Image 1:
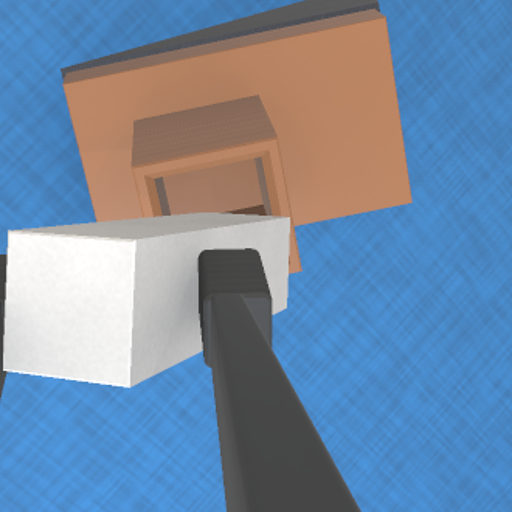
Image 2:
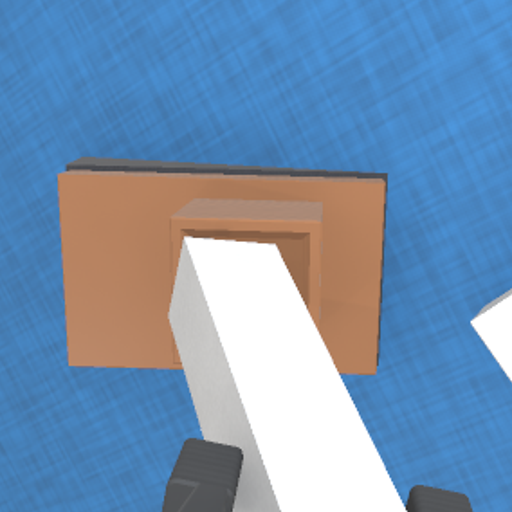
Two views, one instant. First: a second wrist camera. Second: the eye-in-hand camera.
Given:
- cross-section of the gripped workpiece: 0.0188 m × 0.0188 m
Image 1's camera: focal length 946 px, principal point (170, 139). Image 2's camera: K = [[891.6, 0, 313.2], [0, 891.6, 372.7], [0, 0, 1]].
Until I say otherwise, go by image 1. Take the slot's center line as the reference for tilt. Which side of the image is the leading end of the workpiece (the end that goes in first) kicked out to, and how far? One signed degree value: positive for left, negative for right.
-17.9°
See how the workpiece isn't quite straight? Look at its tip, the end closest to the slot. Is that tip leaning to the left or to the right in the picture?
Right
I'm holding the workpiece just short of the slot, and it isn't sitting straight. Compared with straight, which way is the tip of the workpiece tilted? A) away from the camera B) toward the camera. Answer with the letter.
A
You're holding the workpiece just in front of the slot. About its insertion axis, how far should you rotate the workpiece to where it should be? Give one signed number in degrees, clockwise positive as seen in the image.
-10.8°
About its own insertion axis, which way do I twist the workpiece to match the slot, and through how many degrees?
Counterclockwise, through 10.8 degrees.
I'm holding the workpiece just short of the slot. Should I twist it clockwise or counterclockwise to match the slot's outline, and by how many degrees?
Counterclockwise, 10.8 degrees.
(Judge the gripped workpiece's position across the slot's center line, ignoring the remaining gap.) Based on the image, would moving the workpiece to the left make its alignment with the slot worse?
No
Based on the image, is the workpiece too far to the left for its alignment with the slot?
No
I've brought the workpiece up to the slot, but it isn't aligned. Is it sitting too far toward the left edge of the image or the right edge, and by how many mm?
The right edge, 4.0 mm
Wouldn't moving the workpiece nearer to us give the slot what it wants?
Yes
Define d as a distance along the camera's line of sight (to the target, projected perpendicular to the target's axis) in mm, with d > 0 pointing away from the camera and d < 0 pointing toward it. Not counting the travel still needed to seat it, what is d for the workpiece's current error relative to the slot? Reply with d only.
5.4
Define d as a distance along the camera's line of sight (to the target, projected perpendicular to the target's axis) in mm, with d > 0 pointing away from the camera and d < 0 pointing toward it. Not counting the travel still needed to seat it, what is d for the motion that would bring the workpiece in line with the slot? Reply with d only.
-5.4
